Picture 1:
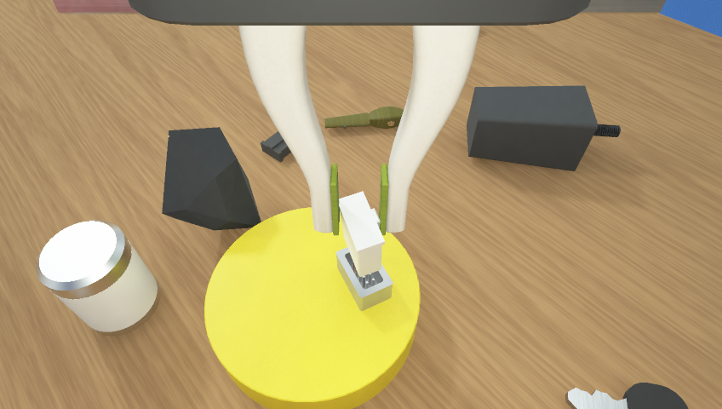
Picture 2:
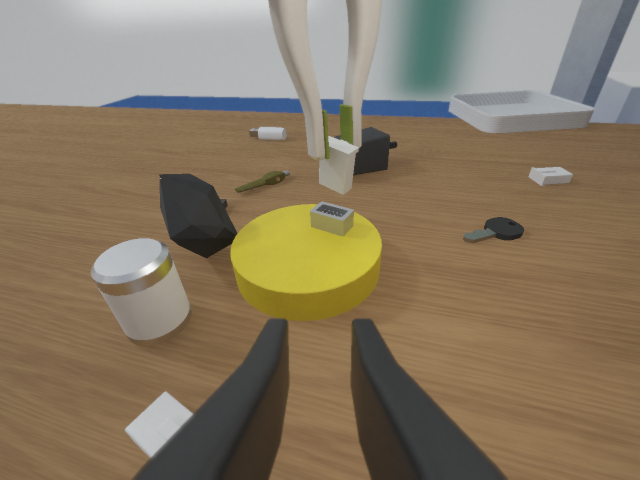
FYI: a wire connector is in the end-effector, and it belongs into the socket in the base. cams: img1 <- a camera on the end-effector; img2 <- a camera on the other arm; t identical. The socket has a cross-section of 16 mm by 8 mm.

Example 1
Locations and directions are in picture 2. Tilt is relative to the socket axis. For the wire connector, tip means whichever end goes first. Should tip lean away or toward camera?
toward
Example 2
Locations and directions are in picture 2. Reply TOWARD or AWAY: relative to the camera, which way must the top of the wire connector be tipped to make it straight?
AWAY
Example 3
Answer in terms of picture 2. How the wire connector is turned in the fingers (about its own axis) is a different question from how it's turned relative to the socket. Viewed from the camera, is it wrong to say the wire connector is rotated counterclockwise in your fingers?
No
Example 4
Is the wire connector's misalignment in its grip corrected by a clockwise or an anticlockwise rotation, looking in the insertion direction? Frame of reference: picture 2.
Clockwise
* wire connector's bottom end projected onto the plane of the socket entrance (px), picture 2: x=335, y=214
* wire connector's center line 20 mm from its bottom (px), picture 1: x=360, y=224
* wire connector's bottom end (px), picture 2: x=334, y=186
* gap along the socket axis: 16 mm
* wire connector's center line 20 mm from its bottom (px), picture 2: x=337, y=149
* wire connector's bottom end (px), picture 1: x=362, y=252
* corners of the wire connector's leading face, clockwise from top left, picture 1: x=343, y=235, x=364, y=228, x=381, y=269, x=359, y=277
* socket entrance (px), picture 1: x=363, y=267
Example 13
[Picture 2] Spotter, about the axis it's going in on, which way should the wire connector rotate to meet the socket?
Counterclockwise
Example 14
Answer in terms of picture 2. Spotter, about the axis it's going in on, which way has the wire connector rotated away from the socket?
Clockwise
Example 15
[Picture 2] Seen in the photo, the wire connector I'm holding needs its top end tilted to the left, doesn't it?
Yes
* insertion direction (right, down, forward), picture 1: [0.01, 0.63, 0.77]
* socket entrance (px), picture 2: x=331, y=210
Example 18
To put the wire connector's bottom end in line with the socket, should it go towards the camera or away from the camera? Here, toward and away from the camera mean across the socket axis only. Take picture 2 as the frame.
away
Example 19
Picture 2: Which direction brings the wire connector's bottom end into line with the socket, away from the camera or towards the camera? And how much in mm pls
away, 4 mm
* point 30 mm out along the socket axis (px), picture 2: x=330, y=156
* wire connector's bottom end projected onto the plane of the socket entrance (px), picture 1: x=362, y=277
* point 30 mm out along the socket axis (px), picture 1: x=363, y=215
